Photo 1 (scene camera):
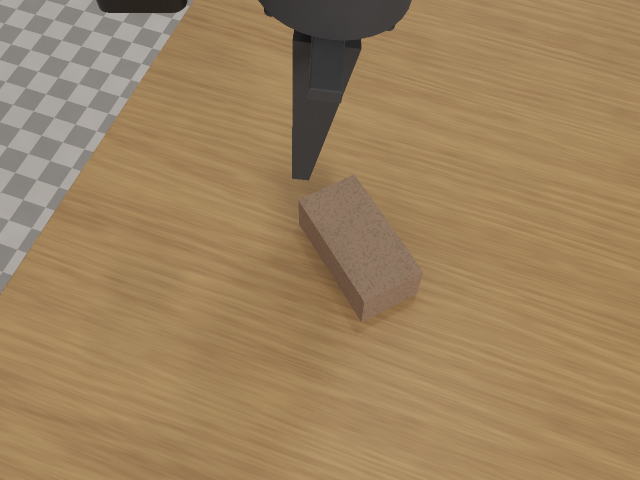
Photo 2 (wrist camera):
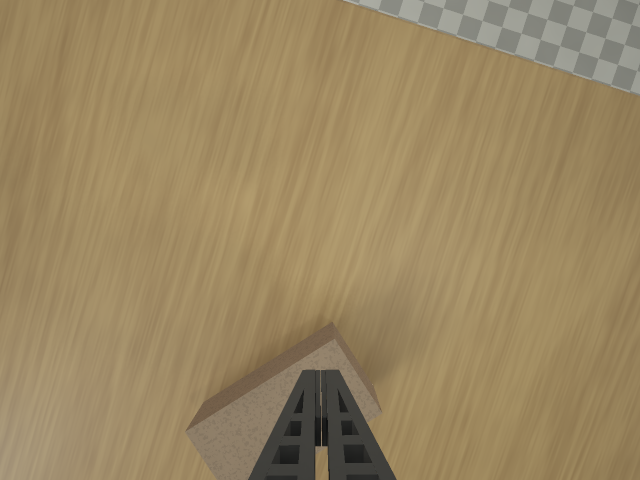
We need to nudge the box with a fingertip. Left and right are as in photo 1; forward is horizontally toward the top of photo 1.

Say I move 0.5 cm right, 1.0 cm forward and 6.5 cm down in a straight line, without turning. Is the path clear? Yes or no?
No
